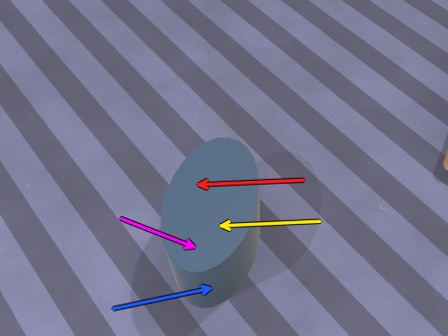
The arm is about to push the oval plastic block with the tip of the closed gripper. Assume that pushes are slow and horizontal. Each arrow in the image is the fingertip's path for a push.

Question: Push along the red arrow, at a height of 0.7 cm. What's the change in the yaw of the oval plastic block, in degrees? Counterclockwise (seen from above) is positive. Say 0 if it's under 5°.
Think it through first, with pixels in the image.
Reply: The push goes from [303, 180] to [199, 184].
In the image, it goes mostly left.
The center of mass is at [214, 221]. Projected to the push's height, it's at [216, 235].
The push's line passes above the center of mass.
Pushing left, above the center of mass, turns it counterclockwise.
Answer: 57
